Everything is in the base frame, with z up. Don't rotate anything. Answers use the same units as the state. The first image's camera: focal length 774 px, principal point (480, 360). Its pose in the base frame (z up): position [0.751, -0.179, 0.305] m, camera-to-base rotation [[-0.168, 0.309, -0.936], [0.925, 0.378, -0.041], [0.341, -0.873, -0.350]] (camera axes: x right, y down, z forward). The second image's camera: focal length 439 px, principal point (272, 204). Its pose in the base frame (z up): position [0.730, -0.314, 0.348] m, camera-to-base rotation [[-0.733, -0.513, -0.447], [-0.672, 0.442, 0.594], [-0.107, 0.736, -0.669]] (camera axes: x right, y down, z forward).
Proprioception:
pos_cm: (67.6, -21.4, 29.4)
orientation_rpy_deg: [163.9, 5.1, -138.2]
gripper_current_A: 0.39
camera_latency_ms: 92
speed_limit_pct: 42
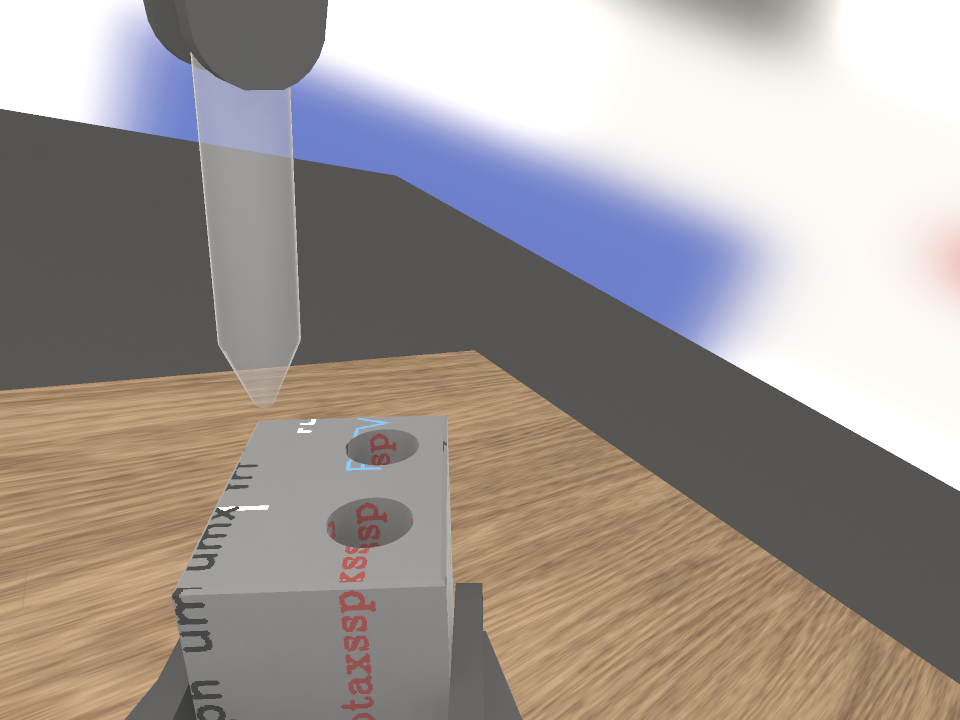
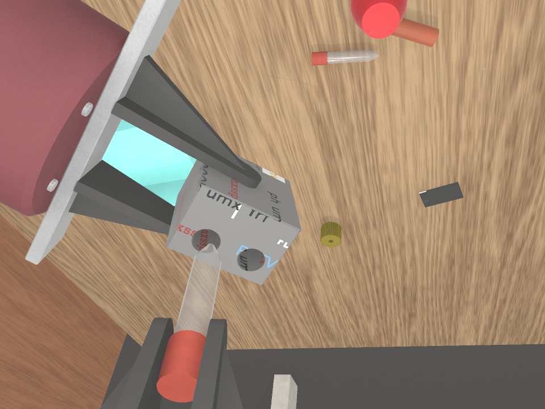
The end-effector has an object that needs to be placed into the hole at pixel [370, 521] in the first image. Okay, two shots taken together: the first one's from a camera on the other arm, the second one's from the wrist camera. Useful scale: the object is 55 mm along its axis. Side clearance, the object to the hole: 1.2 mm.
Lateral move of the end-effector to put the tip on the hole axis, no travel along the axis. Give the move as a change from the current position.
(-0.5, 0.9, 0.4)

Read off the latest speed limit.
42%
